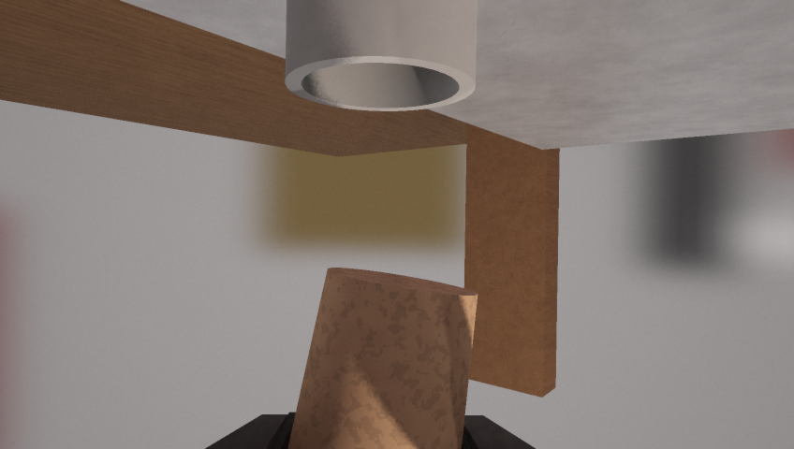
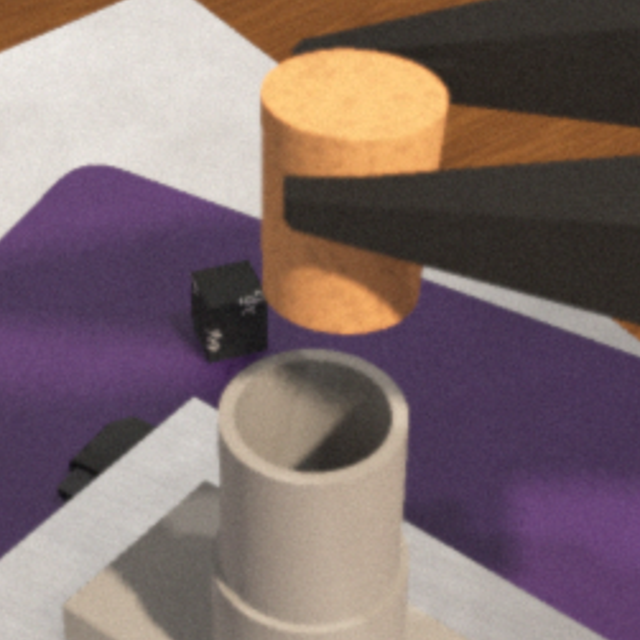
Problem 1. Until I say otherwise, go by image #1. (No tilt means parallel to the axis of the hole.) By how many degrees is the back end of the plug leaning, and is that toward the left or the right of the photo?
8°, toward the left.

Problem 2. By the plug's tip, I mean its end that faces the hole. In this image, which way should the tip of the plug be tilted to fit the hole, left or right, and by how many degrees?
Left, 8 degrees

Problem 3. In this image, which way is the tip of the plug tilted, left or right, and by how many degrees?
Right, 8 degrees

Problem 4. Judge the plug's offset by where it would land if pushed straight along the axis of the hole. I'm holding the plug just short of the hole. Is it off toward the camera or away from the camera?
It's off toward the camera.

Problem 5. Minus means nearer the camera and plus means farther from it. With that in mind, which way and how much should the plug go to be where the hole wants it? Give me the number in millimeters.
+4.5 mm

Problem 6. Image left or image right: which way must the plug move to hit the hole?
Image left

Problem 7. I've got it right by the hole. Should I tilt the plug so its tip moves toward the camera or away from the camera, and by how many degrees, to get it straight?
Tip toward the camera, 2°

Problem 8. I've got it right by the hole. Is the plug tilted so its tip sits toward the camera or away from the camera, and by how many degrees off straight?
Tip away from the camera, 2°
